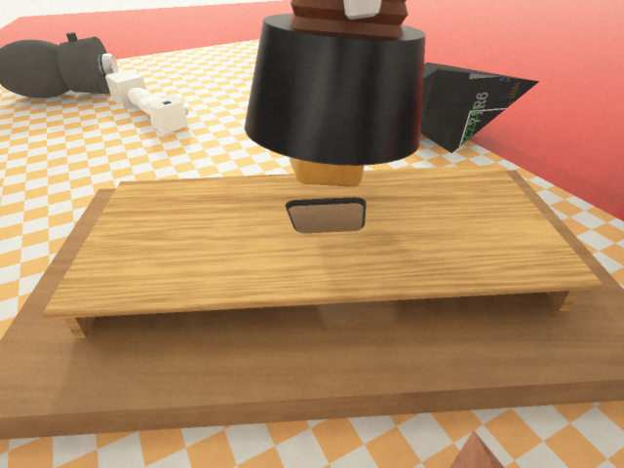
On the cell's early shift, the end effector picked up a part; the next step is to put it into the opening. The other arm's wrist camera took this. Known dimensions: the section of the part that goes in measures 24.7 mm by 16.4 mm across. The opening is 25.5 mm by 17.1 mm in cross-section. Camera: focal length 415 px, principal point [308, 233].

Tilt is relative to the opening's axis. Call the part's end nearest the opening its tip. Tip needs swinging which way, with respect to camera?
Away from the camera.

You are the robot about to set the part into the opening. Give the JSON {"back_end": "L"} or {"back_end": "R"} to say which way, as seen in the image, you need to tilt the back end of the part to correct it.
{"back_end": "L"}

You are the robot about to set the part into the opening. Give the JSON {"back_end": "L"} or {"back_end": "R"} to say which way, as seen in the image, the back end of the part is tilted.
{"back_end": "R"}

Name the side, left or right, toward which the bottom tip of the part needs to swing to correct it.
right

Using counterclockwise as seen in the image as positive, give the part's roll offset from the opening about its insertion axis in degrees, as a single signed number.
-2

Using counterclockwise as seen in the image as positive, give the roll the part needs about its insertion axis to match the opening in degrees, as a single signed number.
2

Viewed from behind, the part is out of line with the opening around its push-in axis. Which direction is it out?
Clockwise

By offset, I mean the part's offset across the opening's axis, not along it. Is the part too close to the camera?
No.

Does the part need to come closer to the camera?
Yes.

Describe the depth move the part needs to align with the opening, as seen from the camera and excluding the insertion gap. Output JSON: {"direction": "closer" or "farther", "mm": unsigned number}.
{"direction": "closer", "mm": 5}
